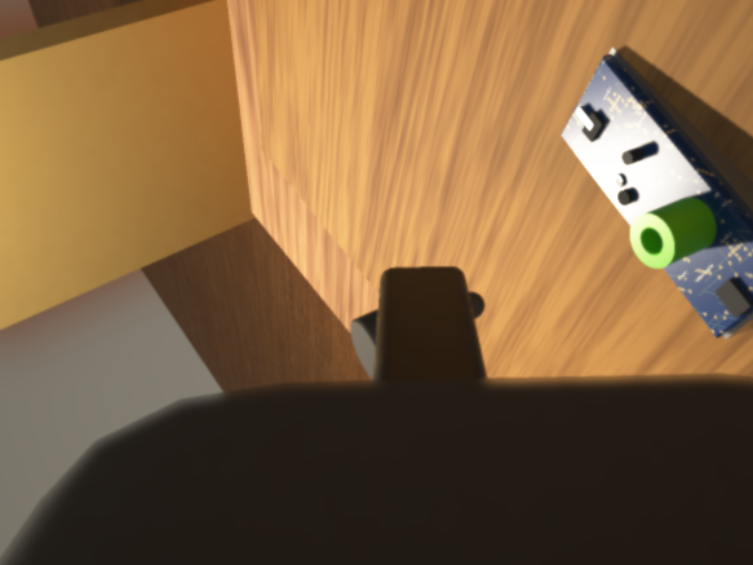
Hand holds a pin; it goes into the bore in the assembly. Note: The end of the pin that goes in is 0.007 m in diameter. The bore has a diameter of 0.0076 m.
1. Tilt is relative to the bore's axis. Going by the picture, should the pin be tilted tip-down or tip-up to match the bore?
tip-down

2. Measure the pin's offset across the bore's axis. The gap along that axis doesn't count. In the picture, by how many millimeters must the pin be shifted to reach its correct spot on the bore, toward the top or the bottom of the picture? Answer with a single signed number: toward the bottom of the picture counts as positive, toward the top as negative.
+3 mm
